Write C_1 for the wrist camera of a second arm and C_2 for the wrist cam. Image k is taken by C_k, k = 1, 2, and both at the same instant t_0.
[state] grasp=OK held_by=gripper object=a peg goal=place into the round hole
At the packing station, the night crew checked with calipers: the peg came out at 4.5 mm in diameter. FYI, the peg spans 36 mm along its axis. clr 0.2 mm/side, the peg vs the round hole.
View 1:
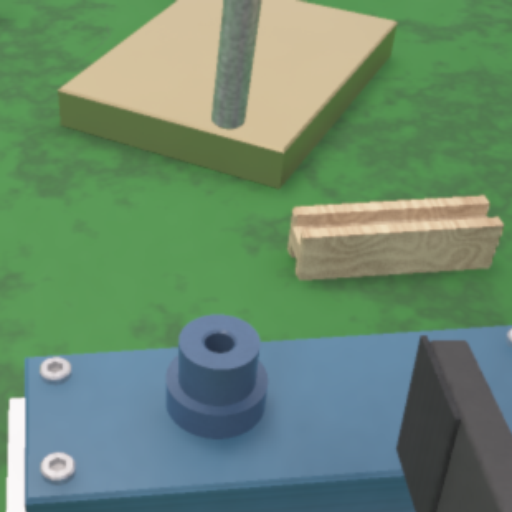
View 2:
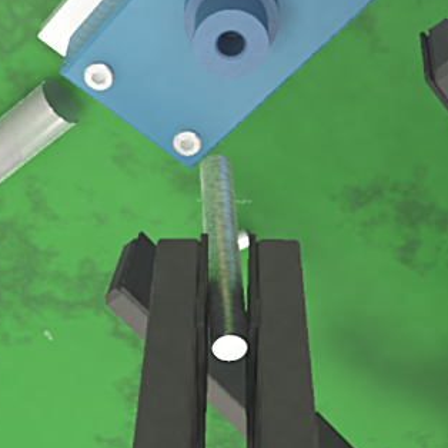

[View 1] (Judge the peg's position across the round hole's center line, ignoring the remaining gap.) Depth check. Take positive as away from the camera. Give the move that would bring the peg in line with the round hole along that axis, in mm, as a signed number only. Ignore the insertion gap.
-2.0
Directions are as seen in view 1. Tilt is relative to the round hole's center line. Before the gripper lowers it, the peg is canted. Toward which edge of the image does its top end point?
Right
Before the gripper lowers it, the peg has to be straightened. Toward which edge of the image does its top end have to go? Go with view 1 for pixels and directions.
Left
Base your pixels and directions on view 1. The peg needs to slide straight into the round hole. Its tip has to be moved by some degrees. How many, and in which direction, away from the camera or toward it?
2 degrees, toward the camera.
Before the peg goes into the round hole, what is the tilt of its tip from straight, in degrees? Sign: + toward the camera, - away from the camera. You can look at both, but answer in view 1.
-2°
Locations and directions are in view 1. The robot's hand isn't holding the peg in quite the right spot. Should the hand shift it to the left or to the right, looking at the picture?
It should shift it to the right.
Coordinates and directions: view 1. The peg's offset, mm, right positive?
-0.9 mm
